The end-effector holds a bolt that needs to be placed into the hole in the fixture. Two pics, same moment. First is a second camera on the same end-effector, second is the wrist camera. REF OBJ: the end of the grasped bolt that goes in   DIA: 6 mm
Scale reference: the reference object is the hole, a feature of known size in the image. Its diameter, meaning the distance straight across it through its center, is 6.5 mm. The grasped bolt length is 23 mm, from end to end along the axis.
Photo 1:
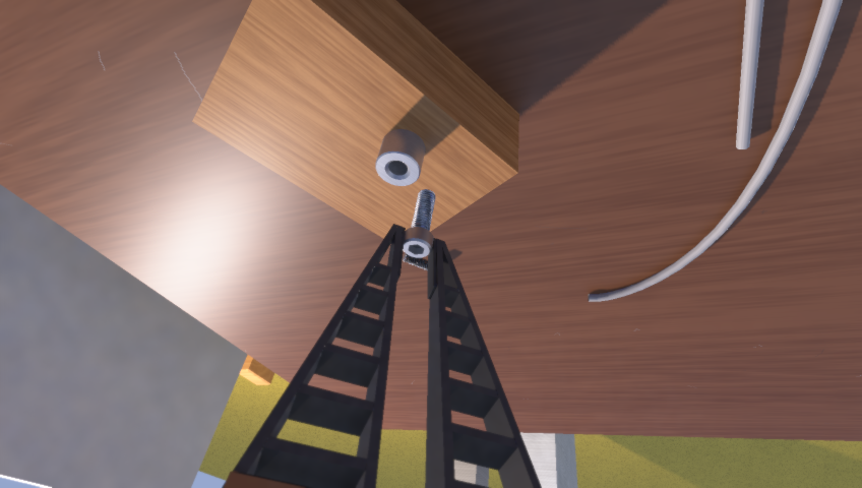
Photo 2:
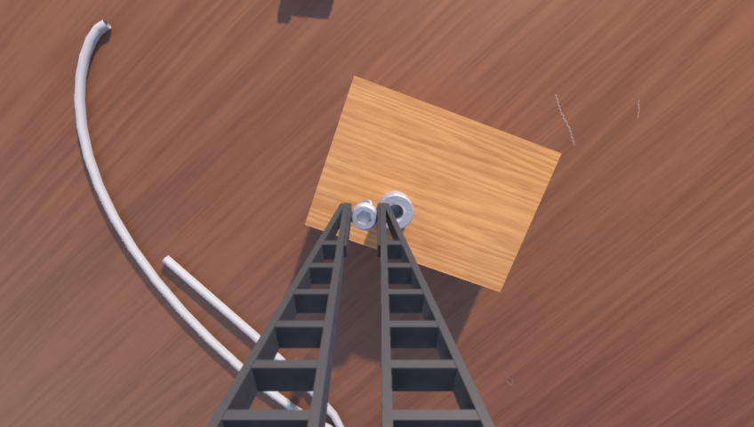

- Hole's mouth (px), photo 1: [397, 170]
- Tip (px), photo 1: [427, 195]
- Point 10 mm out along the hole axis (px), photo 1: [391, 191]
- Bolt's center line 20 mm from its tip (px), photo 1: [417, 241]
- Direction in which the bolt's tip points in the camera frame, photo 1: [0.13, -0.77, 0.62]
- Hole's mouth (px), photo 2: [395, 212]
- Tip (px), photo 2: [366, 206]
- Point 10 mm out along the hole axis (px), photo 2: [396, 217]
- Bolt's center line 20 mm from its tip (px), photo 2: [364, 215]
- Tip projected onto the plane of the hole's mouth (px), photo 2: [366, 204]
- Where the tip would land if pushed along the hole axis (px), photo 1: [428, 188]
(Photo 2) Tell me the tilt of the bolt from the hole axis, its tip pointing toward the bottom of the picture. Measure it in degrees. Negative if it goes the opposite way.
0.0
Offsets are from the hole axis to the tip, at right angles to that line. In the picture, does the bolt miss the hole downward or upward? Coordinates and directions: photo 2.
It misses upward in the picture.
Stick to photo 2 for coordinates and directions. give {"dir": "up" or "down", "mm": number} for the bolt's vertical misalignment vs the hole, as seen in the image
{"dir": "up", "mm": 3.2}
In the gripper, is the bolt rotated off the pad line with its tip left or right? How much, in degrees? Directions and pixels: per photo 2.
0.0 degrees
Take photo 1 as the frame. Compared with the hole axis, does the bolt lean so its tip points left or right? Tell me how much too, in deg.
0.0 degrees
